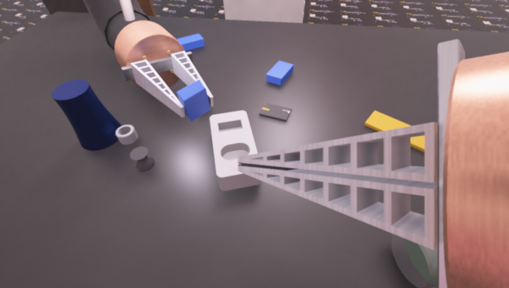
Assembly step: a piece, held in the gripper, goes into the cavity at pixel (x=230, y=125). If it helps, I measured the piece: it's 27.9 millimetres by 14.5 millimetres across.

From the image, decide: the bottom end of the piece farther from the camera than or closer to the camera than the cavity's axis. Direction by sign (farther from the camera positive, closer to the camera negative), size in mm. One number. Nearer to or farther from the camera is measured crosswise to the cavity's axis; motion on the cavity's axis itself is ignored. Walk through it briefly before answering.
Bottom at (197, 111), cavity at (230, 125)
Gap along the axis ≈ 16.4 mm
Pushed straight in, it lands at (200, 121)
Its miss has a component of 9.7 px farther from the camera
Scale that way ≈ 0.54 px/mm
Offset = 9.7 / 0.54 = 18.0 mm
So: 18.0
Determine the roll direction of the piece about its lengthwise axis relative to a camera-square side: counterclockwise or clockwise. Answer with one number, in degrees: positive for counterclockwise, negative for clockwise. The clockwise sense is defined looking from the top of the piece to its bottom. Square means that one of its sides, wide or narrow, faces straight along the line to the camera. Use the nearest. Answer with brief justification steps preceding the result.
Across its bottom, its midline runs from (188, 117) to (206, 106)
Square to the camera, that would run from (187, 114) to (208, 108)
So it's rolled about 18° counterclockwise
So: 18
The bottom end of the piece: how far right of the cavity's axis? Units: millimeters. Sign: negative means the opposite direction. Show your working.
Bottom at (197, 111), cavity at (230, 125)
Gap along the axis ≈ 16.4 mm
Pushed straight in, it lands at (200, 121)
Its miss has a component of 28.3 px left
Scale that way ≈ 0.79 px/mm
Offset = 28.3 / 0.79 = 35.8 mm
So: -35.8
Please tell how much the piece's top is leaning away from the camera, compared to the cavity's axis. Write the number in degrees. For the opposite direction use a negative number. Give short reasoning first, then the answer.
If it were straight, the piece would be seen about 51° from end-on
It's seen about 30° from end-on
Its top leans 51 - 30 = 21° closer to the camera, so its bottom points farther from the camera
So: -21
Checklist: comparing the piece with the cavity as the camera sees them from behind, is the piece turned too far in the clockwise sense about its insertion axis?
No
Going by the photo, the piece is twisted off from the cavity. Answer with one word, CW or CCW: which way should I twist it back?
CW
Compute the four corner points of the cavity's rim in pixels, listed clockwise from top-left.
(217, 123), (240, 119), (243, 128), (219, 132)
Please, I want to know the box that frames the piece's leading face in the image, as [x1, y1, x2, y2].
[186, 102, 209, 121]
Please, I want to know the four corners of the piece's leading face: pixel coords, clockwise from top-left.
(186, 113), (203, 102), (209, 109), (191, 121)
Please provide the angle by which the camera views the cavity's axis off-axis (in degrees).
46
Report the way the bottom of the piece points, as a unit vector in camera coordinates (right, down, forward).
[-0.06, 0.37, 0.93]
